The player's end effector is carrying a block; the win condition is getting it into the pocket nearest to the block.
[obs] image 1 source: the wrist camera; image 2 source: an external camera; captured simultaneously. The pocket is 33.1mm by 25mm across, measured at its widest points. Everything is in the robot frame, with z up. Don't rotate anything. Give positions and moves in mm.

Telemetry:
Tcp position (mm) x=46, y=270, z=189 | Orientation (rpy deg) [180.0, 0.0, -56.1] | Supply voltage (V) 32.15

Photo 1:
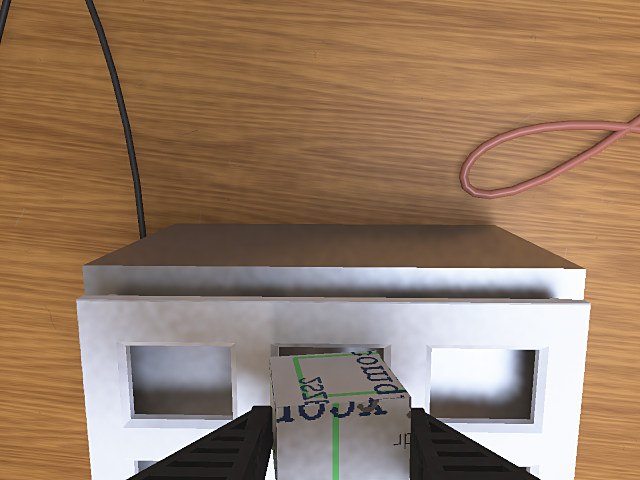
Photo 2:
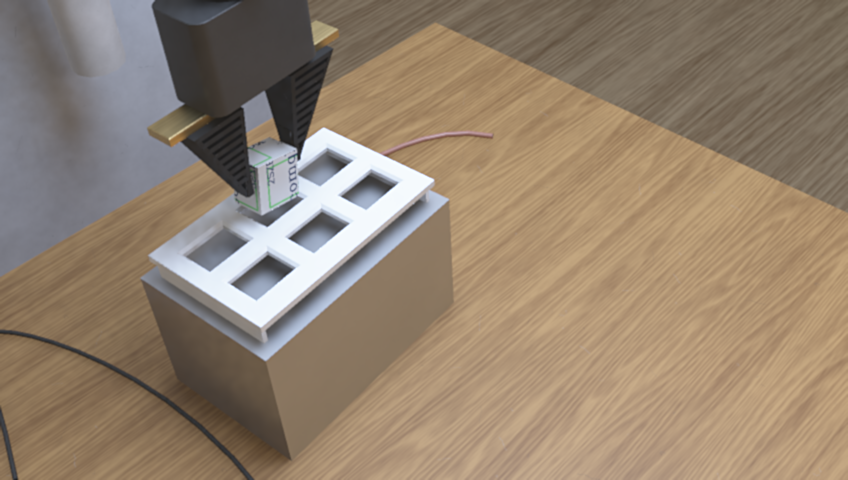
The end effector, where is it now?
x=46, y=270, z=189

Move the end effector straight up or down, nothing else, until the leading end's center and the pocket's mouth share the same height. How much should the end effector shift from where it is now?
x=0, y=0, z=-5
